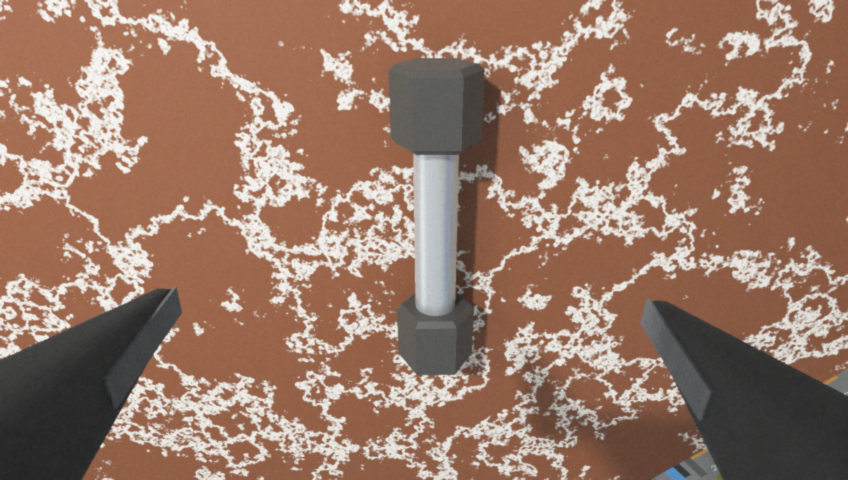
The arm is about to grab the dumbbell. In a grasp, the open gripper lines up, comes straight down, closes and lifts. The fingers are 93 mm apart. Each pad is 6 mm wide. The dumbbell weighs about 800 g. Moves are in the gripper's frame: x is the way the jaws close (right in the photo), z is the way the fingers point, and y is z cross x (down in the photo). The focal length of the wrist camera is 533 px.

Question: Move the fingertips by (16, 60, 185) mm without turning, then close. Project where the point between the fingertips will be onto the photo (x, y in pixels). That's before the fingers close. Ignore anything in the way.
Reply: (443, 206)

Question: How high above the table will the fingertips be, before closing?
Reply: 15 mm

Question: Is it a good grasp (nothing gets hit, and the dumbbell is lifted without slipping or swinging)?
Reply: Yes.
